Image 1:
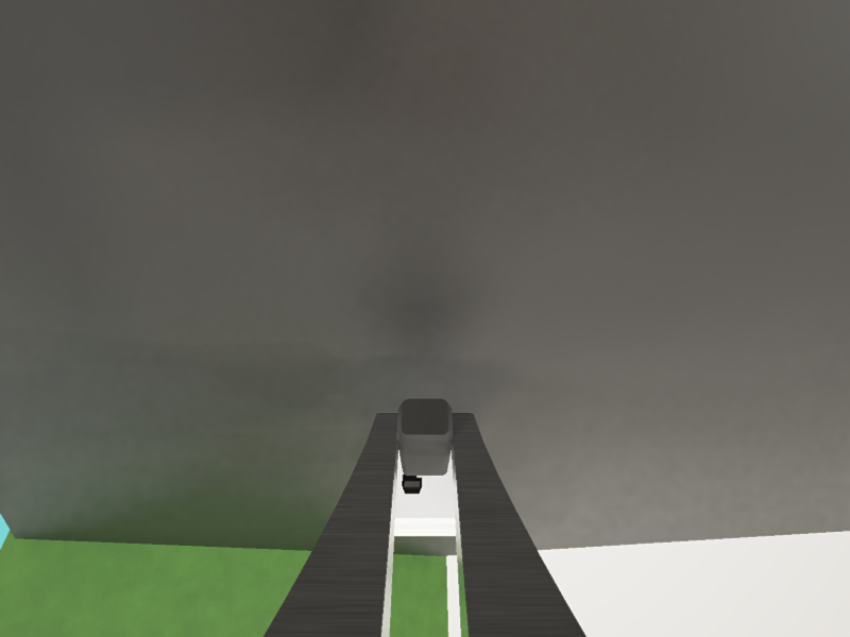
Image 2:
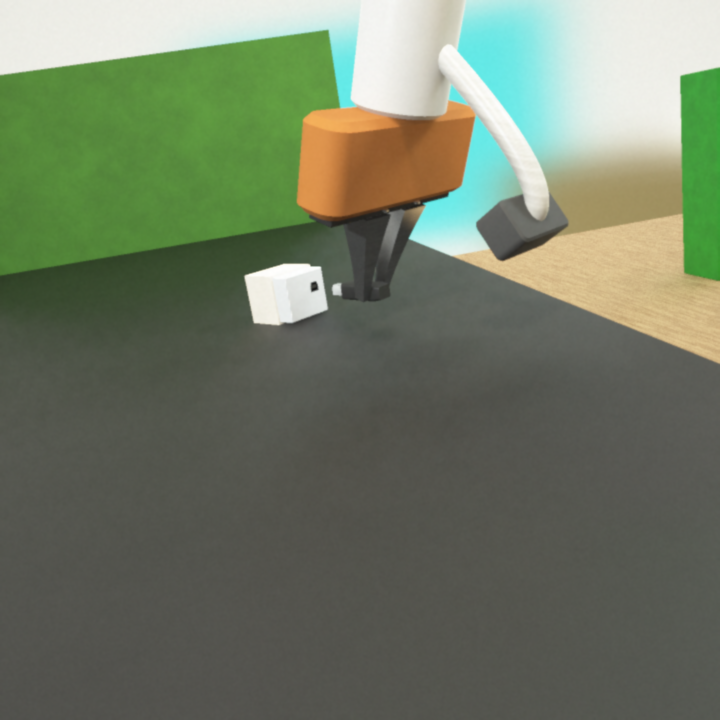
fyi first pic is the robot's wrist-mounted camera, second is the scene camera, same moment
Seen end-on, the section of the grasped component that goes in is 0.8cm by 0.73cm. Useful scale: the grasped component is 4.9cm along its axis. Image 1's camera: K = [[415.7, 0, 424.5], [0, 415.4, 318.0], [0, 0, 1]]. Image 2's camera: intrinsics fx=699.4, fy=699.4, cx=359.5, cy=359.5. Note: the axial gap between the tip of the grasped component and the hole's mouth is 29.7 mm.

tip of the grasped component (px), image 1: [424, 466]
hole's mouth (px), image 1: [412, 483]
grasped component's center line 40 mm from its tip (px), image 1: [424, 428]
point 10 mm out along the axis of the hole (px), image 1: [411, 478]
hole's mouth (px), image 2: [314, 286]
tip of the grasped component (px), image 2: [335, 288]
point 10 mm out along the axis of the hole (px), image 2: [322, 286]
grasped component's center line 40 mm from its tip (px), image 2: [375, 291]
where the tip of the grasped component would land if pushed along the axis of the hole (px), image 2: [309, 288]
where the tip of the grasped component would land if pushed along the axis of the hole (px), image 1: [424, 483]
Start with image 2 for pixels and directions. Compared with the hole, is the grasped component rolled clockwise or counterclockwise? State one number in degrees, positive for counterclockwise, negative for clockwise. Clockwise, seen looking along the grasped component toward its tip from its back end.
0
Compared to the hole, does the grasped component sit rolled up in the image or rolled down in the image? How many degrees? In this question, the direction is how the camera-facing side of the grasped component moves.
0°
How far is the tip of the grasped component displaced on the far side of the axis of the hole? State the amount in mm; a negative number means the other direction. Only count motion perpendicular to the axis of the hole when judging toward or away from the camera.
-4.7
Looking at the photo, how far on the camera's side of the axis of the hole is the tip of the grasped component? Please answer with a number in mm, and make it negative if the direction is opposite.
4.7
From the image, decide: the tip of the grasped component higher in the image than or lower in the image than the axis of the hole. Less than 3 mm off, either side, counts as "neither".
neither
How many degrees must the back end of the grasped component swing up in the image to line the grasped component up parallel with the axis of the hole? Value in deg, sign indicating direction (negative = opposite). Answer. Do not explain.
1
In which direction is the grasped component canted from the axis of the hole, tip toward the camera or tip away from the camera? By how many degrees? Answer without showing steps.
toward, 1°
